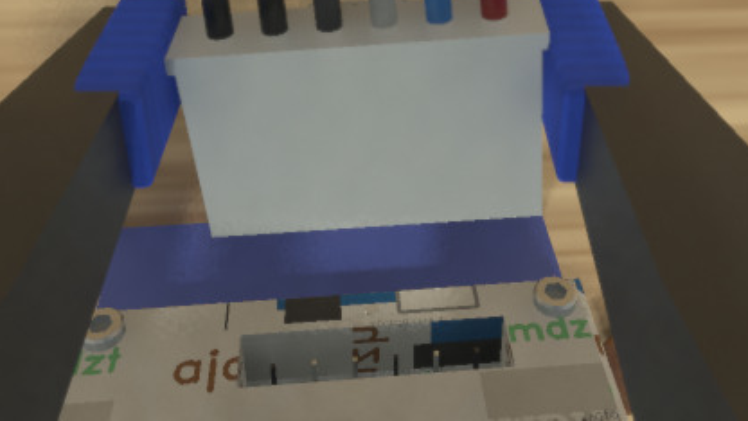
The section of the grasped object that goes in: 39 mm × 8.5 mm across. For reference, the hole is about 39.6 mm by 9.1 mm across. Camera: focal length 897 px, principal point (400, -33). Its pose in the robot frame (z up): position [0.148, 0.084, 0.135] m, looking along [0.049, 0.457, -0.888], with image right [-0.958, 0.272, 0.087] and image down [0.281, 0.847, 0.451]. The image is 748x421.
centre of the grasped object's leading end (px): (377, 203)
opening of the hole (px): (375, 350)
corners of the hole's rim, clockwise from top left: (240, 335), (503, 315), (515, 366), (236, 388)
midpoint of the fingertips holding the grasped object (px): (360, 28)
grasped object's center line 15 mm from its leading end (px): (365, 102)
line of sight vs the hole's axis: 40°
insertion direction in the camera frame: [0.00, 0.89, 0.45]
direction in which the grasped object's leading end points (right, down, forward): [0.07, 0.89, 0.46]
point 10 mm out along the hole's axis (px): (374, 301)
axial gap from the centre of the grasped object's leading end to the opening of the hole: 33.9 mm
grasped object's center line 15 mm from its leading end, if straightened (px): (375, 101)
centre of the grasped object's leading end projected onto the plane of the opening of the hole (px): (381, 391)

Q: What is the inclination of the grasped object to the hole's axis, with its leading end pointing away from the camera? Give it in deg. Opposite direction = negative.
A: 0

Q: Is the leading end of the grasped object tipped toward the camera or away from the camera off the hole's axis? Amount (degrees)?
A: 0°

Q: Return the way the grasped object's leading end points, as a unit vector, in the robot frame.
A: [0.20, 0.98, 0.00]

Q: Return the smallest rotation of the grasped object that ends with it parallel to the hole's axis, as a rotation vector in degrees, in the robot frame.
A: [0, 0, -4]

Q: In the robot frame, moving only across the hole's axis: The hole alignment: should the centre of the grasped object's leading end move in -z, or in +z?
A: -z

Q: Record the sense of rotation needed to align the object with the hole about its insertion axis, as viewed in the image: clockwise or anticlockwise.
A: anticlockwise

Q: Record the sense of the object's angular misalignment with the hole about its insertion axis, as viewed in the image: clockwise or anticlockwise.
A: clockwise

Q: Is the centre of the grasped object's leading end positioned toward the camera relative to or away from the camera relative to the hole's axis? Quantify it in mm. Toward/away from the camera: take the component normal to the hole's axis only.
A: 6.9 mm toward

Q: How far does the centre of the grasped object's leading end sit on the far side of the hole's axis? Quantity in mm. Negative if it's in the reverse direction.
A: -6.9

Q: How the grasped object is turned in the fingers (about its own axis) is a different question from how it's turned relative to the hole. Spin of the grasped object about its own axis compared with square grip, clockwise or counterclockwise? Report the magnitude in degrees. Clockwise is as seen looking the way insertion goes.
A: 0°

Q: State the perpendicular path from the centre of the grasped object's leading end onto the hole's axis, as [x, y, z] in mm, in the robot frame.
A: [0.3, -0.1, -7.0]
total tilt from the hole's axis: 4°
